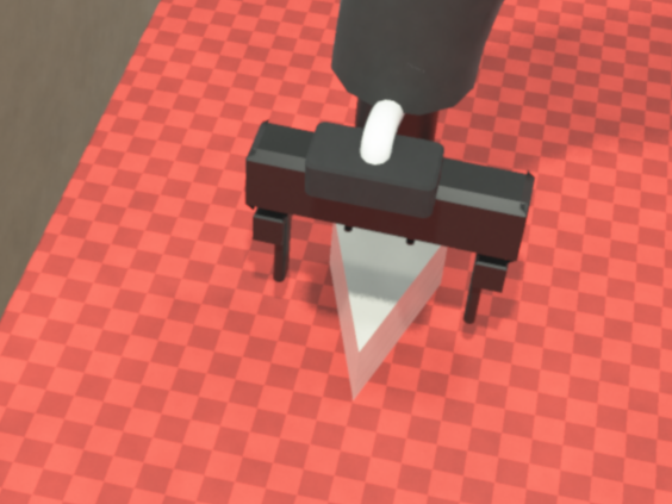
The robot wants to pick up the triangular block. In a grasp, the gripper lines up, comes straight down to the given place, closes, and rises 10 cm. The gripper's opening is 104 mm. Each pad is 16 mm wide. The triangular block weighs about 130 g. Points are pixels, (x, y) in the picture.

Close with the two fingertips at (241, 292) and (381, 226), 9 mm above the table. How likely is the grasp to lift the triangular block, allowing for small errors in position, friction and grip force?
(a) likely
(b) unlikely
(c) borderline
b
